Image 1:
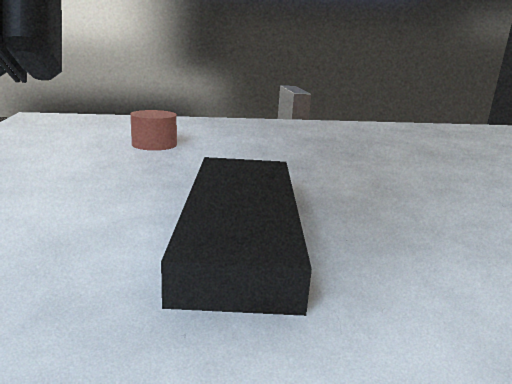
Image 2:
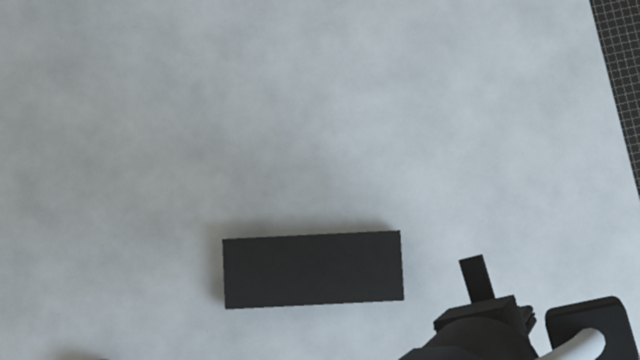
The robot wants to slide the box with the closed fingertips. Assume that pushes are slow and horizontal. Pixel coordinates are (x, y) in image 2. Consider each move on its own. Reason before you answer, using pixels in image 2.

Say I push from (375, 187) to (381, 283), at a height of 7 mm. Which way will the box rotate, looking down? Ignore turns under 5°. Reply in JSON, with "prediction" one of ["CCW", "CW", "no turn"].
Center of mass: (313, 269)
Looking along the push, its line passes 59 mm left of the center of mass.
Pushing on the left turns it clockwise.
Answer: {"prediction": "CW"}

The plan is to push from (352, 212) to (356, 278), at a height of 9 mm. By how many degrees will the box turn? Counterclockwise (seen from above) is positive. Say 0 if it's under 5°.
Center of mass: (313, 269)
Looking along the push, its line passes 38 mm left of the center of mass.
Pushing on the left turns it clockwise.
Answer: -30

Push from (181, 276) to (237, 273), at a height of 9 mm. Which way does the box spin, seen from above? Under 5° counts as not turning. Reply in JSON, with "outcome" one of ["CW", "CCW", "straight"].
Center of mass: (313, 269)
Looking along the push, its line passes 1 mm right of the center of mass.
That leaves almost no lever to turn it.
Answer: {"outcome": "straight"}
